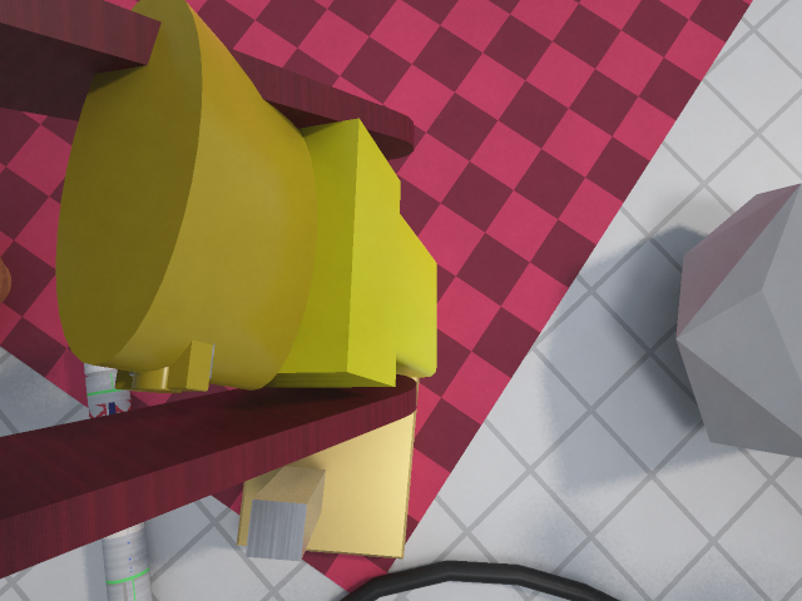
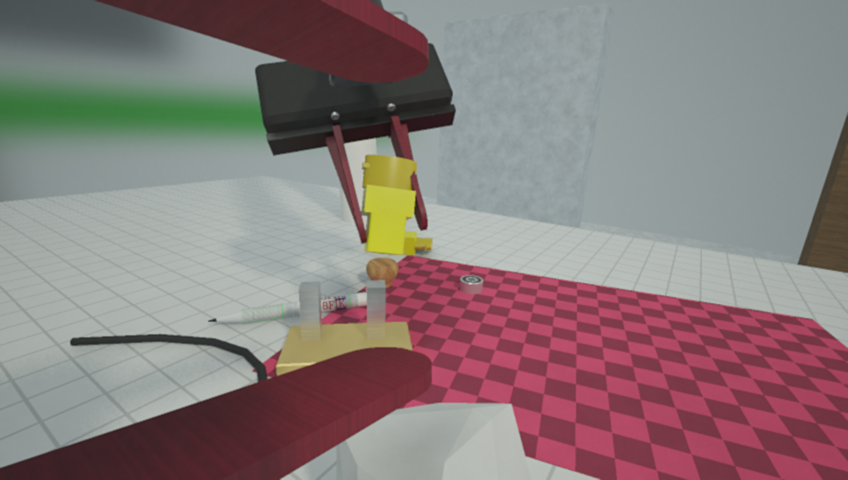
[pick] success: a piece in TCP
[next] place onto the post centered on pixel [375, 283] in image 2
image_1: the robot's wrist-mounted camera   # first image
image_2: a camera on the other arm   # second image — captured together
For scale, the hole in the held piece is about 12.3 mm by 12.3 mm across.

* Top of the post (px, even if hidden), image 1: x=298, y=336
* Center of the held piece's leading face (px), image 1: x=379, y=318
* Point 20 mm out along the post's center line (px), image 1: x=280, y=330
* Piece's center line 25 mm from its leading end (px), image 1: x=311, y=275
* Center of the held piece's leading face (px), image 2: x=382, y=253
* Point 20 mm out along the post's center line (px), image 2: x=375, y=253
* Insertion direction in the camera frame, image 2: [-0.03, 0.96, 0.29]
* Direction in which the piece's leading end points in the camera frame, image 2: [-0.09, 0.99, -0.07]
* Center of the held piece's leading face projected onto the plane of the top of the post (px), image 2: x=382, y=295
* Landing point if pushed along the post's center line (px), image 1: x=380, y=328

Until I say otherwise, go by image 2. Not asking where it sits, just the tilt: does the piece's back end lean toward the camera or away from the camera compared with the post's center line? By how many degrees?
Away, 20.2°

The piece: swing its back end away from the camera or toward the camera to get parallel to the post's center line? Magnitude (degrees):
Toward, 20.2°

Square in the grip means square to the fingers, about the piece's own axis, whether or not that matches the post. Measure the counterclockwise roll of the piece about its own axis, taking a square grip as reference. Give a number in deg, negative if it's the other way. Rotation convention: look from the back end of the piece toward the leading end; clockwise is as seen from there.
3.8

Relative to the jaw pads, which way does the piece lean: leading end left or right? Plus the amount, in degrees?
Left, 18.1°

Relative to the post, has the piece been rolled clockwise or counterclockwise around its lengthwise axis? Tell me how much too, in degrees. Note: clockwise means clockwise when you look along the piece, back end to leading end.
Counterclockwise, 5.0°

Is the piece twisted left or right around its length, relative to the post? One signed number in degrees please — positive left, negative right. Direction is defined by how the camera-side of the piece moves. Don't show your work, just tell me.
-5.0

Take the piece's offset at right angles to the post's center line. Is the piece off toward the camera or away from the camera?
toward the camera

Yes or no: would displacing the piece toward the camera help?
No

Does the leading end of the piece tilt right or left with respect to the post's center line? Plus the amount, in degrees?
Left, 5.2°

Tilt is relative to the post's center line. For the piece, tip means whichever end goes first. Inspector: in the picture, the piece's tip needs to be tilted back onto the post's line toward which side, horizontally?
Right

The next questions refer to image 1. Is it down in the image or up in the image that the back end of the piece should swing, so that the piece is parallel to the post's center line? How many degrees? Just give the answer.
Down, 7.7°

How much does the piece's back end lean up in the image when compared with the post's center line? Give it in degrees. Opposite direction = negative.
7.7
